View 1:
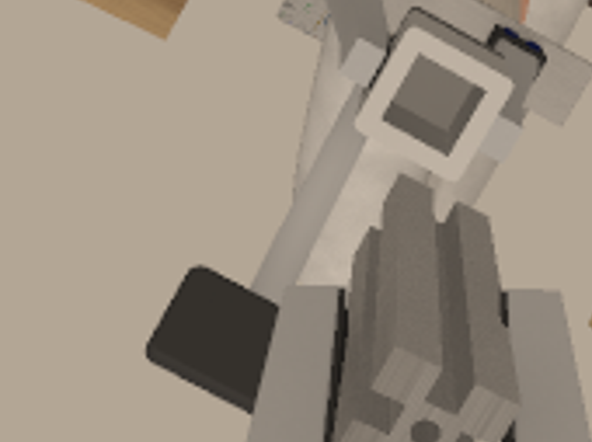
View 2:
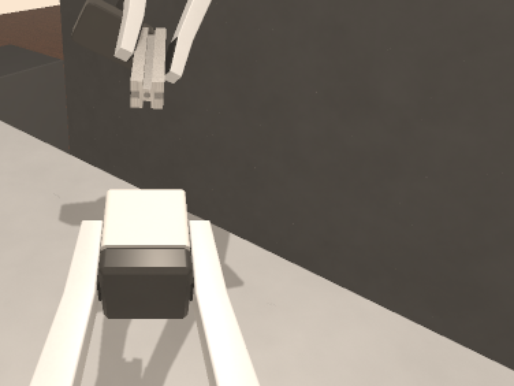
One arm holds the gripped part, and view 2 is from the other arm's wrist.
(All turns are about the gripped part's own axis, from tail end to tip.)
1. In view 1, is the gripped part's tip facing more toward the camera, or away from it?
away
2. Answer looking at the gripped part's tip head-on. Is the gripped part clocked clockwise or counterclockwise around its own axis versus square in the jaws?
counterclockwise
